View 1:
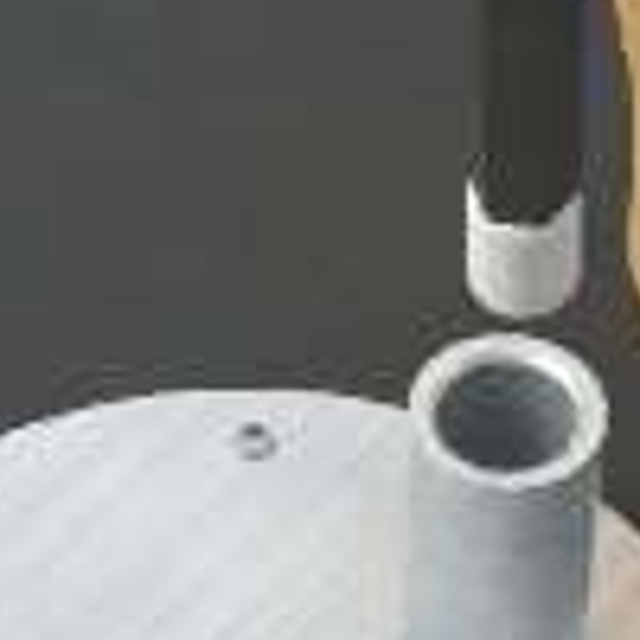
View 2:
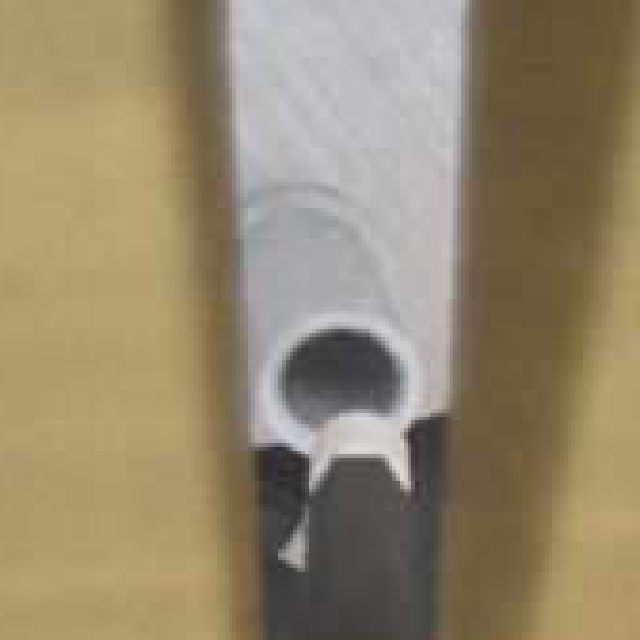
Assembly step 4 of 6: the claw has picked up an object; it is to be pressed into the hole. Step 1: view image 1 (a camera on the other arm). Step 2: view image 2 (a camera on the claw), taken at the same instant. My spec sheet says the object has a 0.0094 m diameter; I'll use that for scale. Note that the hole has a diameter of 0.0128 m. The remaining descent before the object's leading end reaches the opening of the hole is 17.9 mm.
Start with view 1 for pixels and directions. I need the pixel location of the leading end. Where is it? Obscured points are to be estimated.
(523, 277)
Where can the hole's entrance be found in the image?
(507, 410)
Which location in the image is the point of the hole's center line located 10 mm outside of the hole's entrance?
(511, 338)
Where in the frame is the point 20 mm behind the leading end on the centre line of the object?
(523, 140)
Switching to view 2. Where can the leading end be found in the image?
(359, 452)
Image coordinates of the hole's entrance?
(341, 386)
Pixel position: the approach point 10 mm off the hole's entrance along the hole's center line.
(352, 418)
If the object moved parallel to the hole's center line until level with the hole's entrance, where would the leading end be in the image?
(339, 392)
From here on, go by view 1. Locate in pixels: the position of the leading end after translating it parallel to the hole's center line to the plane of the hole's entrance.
(515, 410)
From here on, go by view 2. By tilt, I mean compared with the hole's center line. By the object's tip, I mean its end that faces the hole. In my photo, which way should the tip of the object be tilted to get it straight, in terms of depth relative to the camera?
Toward the camera
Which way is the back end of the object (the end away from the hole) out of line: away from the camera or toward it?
Toward it
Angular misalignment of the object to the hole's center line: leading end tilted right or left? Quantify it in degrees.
5.3 degrees right
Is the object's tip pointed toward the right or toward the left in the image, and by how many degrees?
Toward the right, 5.3°
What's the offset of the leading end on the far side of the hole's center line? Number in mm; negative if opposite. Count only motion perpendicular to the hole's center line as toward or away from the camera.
0.6
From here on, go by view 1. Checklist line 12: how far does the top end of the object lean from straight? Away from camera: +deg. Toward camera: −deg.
-8.2°
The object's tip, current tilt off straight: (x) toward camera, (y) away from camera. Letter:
y
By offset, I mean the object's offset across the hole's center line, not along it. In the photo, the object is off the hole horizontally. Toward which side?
The right side
